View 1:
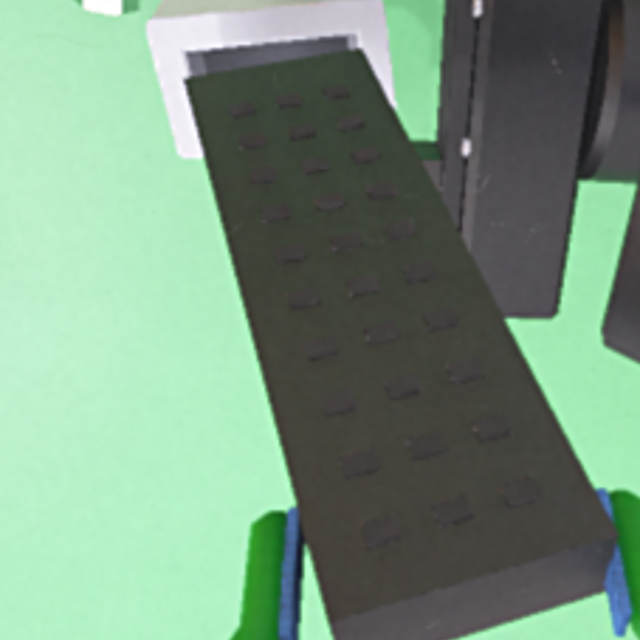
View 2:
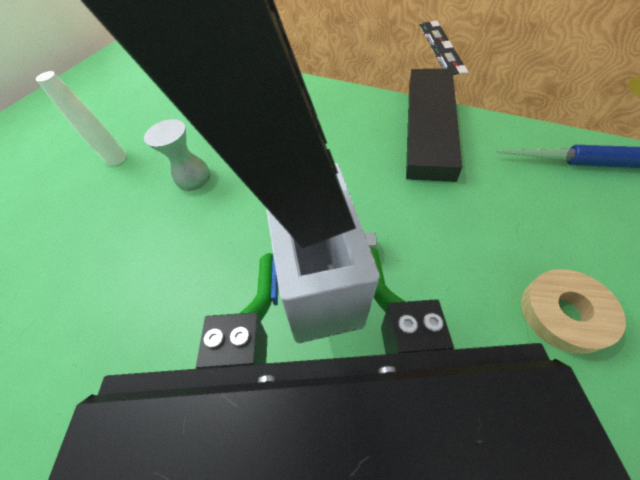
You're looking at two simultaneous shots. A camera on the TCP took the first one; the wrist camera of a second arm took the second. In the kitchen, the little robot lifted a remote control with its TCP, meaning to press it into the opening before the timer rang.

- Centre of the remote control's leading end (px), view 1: (280, 96)
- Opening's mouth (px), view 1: (279, 80)
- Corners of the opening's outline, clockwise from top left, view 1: (184, 51), (357, 34), (367, 107), (202, 126)
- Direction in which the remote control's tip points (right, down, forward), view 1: [-0.33, -0.76, 0.57]
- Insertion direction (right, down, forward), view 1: [-0.21, -0.58, 0.79]
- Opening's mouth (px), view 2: (313, 219)
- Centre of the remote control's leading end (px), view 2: (311, 183)
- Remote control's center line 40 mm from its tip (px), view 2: (245, 60)
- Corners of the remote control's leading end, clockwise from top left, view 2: (275, 146), (319, 127), (356, 228), (302, 248)
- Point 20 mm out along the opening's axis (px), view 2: (310, 177)
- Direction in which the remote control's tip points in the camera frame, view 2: [0.26, 0.38, 0.89]
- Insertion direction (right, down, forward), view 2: [0.01, 0.56, 0.83]
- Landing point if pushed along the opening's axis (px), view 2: (314, 219)
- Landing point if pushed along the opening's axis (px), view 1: (279, 79)
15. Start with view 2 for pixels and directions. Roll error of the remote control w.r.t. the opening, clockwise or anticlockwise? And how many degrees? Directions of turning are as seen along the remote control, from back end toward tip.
Anticlockwise, 1 degree
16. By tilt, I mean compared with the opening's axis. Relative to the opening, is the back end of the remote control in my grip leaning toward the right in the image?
No
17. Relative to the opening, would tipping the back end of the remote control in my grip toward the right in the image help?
Yes
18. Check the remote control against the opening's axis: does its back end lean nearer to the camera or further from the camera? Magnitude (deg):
Nearer, 10 degrees
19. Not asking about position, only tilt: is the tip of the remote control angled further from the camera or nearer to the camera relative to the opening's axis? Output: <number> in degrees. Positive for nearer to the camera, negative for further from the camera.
-10
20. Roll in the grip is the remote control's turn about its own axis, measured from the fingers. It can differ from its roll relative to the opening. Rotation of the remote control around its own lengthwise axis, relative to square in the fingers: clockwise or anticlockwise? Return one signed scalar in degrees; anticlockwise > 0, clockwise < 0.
0
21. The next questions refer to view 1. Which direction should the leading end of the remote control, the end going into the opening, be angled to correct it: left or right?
right
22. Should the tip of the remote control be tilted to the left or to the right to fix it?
The tip should be tilted to the right.
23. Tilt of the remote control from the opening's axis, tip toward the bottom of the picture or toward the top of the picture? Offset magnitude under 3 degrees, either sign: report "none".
Up
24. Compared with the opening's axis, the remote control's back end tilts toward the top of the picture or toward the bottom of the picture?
Down
